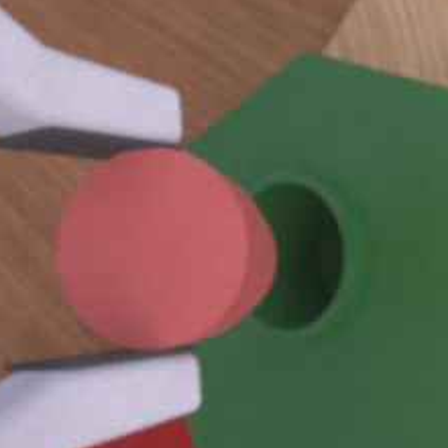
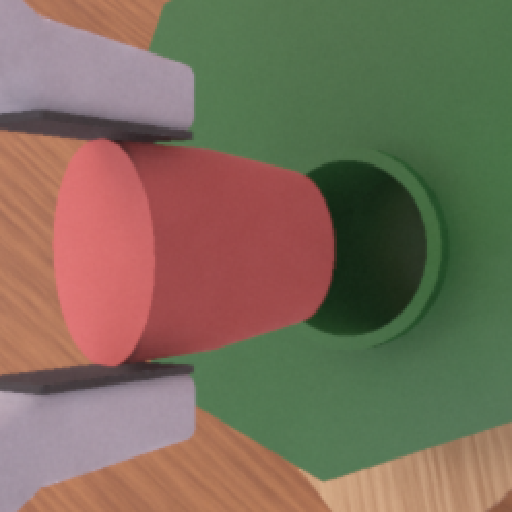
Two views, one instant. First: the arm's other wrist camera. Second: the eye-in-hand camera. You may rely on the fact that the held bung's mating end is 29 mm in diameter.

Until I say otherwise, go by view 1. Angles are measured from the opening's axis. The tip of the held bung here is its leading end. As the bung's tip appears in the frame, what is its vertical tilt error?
Tip tilted down

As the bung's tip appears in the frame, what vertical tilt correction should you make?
Tip tilted up

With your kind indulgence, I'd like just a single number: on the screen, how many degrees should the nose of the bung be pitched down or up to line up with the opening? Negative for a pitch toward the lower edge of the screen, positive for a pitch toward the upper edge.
+3.3°

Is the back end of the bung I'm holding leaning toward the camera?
Yes.

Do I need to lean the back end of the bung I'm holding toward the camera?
No.
